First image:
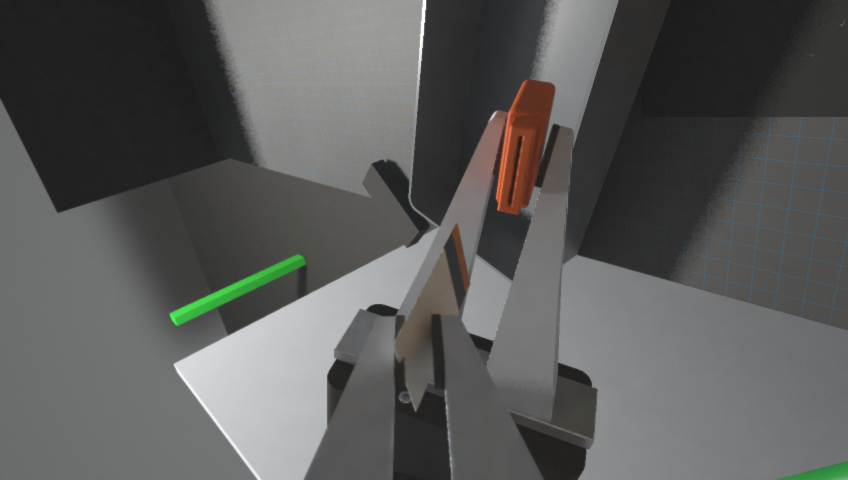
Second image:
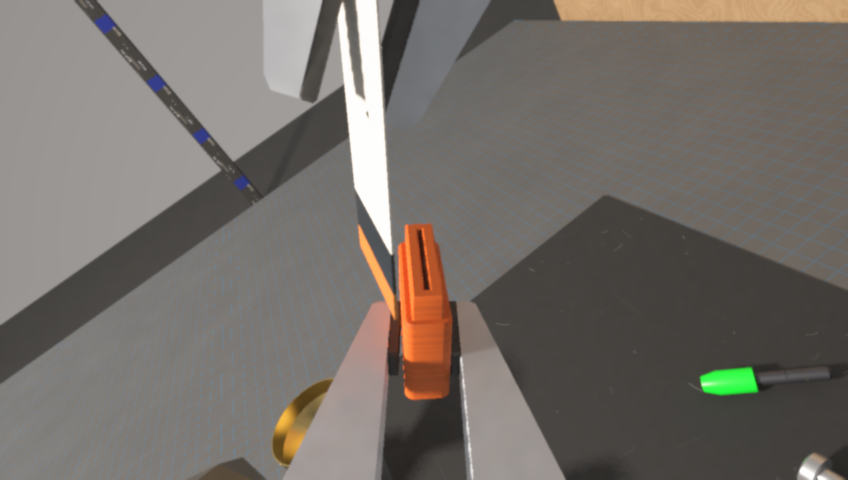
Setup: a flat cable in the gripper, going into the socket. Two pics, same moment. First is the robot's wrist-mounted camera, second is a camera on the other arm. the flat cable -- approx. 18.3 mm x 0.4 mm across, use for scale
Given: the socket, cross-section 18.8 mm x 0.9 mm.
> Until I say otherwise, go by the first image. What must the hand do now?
Turn the flat cable 15° clockwise, as seen from its rear end. Shift the flat cable 4.0 mm to the right and 20.3 mm toward the viewer. Then push it straight in.
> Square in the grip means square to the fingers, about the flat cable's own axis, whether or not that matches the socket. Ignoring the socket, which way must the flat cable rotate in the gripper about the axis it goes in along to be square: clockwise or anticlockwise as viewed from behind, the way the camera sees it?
clockwise
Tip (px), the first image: x=463, y=254
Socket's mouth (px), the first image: x=514, y=173
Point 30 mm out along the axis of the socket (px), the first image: x=484, y=252
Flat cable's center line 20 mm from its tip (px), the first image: x=437, y=310
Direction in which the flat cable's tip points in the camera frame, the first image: [0.34, -0.57, 0.75]
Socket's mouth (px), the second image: x=423, y=256
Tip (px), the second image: x=377, y=278
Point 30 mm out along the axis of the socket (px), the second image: x=423, y=95
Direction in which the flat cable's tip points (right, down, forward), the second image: [0.02, 0.84, 0.54]
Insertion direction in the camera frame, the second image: [0.00, 0.83, 0.56]
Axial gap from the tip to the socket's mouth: 10.3 mm
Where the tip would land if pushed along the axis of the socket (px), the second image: x=380, y=332
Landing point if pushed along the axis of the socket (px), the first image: x=473, y=230
